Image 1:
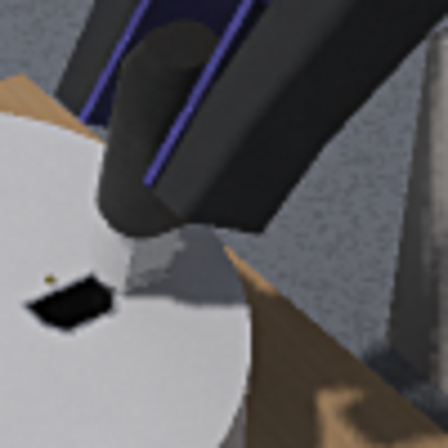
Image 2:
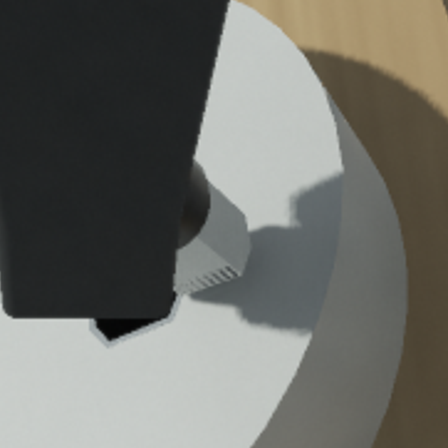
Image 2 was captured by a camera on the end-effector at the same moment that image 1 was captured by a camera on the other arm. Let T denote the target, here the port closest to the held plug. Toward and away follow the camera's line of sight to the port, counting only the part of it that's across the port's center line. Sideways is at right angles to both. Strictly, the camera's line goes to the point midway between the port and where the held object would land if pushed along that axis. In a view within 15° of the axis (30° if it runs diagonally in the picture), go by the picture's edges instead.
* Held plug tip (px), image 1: [131, 266]
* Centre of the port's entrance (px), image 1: [74, 305]
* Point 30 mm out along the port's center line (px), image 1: [74, 171]
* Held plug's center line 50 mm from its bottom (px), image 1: [177, 70]
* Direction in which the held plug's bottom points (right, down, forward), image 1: [-0.03, 0.71, 0.70]
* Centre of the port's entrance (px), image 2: [136, 304]
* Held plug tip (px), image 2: [207, 258]
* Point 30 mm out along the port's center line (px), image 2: [20, 187]
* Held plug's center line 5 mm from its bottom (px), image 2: [191, 245]
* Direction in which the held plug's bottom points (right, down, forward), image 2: [0.52, 0.31, 0.79]
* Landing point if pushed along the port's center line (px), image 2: [214, 266]
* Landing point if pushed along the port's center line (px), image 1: [131, 275]
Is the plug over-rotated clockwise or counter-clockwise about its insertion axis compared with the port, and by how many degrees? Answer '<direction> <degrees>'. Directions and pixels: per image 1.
clockwise 3.9
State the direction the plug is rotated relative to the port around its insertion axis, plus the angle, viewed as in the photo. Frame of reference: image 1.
clockwise, 3.9°
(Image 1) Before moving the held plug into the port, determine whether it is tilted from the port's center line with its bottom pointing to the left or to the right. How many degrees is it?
Left, 7.0 degrees
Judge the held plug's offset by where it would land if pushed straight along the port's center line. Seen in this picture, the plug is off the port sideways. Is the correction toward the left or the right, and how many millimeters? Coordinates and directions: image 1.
Toward the left, 10 mm
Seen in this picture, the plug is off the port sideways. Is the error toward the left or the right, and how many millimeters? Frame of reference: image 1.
Toward the right, 10 mm
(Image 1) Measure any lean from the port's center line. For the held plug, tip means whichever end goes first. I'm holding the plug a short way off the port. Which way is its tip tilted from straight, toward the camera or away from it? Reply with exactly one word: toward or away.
away
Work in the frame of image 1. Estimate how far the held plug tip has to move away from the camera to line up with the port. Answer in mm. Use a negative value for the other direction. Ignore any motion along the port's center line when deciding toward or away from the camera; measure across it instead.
-8
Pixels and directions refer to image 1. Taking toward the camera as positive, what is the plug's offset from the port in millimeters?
-8 mm
